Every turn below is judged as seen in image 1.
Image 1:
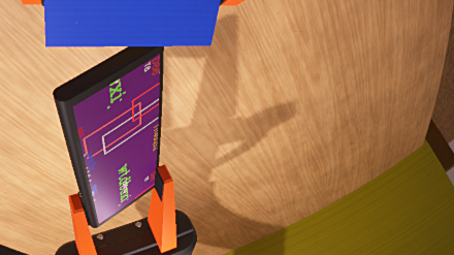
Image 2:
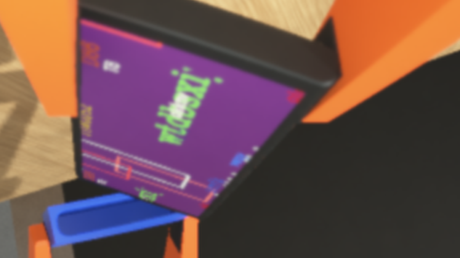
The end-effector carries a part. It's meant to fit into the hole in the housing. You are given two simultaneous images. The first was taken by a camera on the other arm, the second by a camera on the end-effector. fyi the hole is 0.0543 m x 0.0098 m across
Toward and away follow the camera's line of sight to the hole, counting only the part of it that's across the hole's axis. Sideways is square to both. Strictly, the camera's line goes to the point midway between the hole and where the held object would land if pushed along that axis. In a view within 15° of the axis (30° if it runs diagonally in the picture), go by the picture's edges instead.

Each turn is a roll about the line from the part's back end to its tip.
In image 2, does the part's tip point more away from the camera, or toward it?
Away

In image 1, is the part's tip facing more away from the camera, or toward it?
Toward

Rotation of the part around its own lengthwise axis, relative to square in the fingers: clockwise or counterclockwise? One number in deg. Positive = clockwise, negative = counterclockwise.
-18.6
